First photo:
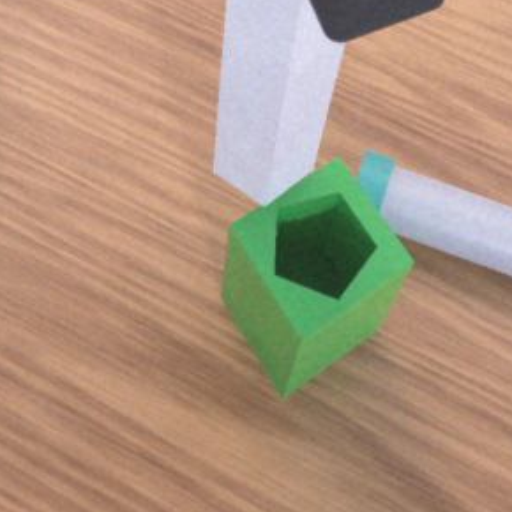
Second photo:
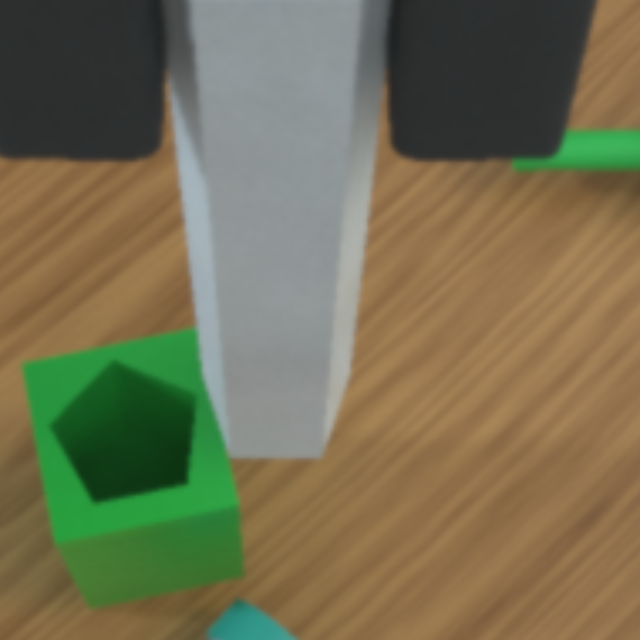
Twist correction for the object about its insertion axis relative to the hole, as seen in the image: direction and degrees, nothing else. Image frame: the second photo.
counterclockwise 13°
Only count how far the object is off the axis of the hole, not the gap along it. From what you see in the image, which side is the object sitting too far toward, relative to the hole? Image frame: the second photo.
The right
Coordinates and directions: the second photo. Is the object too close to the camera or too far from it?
Too far
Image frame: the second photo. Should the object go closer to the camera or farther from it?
Closer
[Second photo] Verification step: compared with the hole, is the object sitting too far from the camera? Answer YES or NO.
YES
